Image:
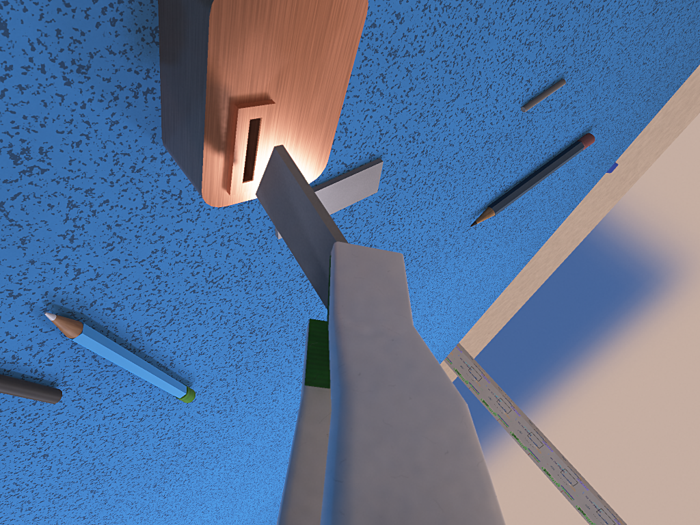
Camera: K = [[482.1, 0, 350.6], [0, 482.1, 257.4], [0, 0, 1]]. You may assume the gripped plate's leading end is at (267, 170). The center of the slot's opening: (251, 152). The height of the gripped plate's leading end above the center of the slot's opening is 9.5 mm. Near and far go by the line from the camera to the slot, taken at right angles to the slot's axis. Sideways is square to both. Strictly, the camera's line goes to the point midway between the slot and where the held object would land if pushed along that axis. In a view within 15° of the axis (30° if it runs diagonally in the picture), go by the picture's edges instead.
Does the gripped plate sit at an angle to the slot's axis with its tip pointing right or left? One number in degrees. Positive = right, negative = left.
8
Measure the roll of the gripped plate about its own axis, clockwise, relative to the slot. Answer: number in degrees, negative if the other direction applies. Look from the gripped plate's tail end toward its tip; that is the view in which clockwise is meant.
0
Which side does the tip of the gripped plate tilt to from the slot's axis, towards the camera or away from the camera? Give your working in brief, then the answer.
If it were straight, the gripped plate would be seen about 50° from end-on
It's seen about 62° from end-on
Its tail end leans 62 - 50 = 12° away from the camera, so its tip points towards the camera
So: Towards
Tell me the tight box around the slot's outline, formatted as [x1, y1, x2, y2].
[243, 118, 261, 182]
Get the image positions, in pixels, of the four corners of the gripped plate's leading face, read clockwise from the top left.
(273, 145), (282, 143), (262, 191), (254, 193)
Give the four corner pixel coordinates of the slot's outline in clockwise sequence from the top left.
(250, 120), (261, 118), (252, 180), (243, 182)
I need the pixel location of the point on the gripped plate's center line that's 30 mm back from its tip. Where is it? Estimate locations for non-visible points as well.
(320, 251)
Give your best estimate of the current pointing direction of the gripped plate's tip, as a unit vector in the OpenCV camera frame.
[-0.53, -0.81, 0.24]
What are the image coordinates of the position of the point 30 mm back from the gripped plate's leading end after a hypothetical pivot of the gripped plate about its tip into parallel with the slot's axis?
(325, 235)
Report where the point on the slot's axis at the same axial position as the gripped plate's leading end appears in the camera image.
(267, 170)
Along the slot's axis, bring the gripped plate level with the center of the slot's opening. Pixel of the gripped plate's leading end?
(251, 151)
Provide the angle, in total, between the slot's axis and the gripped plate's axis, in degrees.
14°
